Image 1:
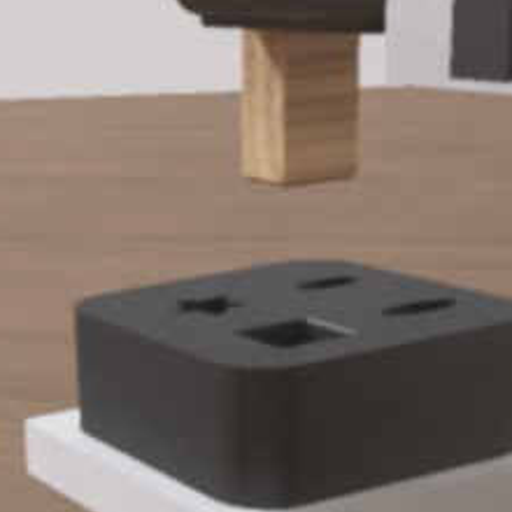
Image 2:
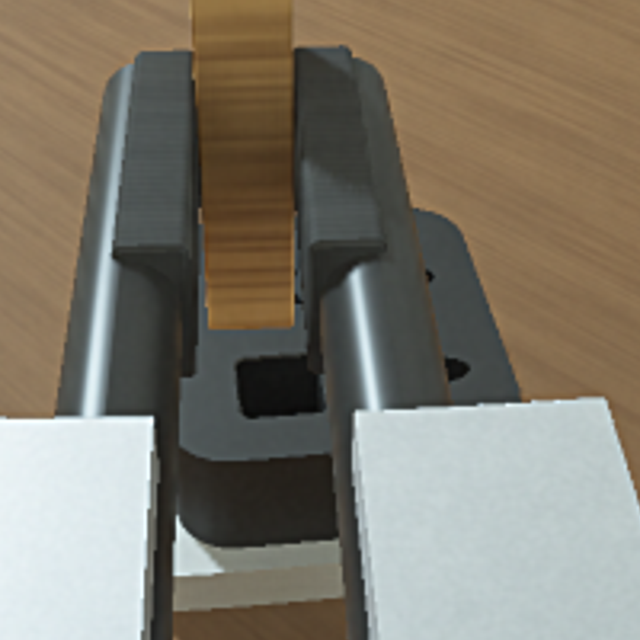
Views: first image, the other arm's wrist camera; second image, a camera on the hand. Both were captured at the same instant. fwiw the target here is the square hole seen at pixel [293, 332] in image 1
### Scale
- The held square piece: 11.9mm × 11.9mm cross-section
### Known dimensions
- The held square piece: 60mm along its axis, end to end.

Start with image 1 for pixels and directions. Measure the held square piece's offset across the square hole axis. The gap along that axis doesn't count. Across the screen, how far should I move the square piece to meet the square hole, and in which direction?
0.7 mm to the left
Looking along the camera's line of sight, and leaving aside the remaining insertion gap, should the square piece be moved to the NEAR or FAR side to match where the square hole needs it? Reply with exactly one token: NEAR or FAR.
FAR
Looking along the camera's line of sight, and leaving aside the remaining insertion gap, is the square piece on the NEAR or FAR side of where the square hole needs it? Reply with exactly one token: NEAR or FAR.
NEAR
